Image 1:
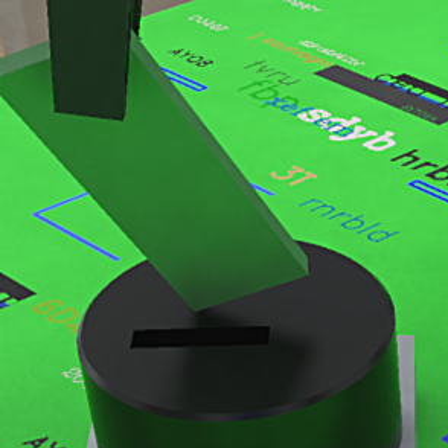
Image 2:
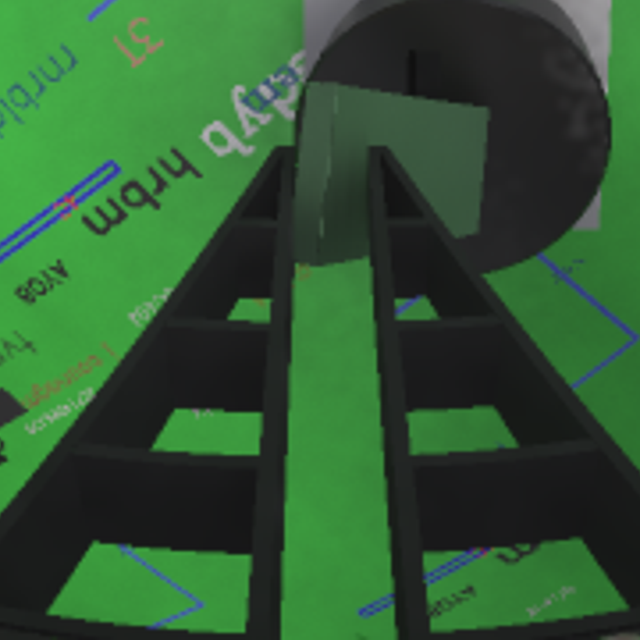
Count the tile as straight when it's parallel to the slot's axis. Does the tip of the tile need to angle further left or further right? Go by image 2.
Further left
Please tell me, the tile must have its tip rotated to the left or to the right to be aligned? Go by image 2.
To the left.
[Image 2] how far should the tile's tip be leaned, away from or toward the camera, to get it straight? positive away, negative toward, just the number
-21°
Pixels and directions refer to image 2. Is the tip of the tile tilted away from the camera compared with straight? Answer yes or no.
yes
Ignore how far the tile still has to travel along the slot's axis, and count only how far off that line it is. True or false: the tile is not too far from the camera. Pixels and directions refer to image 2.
False
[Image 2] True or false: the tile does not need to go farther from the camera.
True
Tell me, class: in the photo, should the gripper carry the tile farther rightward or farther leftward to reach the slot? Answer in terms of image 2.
It should carry it farther leftward.
